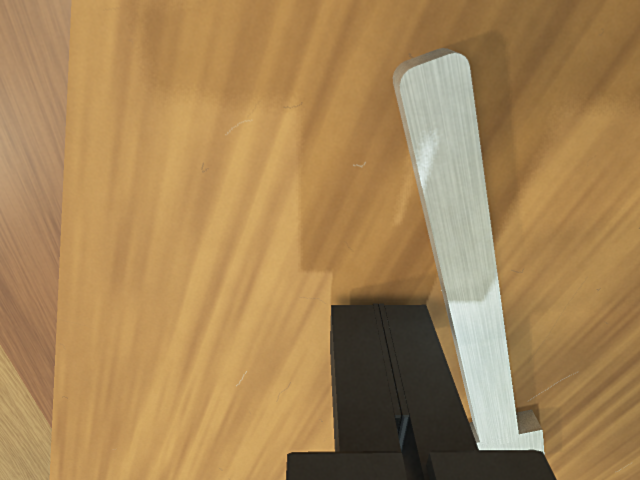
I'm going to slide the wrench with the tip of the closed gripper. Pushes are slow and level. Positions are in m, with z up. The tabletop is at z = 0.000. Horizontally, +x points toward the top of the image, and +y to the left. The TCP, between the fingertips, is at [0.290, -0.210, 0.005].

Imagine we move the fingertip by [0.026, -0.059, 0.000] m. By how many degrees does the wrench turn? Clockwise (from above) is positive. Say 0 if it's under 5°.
34

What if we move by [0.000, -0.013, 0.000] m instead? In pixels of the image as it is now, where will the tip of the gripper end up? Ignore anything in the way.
[415, 322]

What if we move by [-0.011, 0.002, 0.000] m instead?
[366, 347]

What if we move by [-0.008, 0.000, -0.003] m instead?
[373, 334]
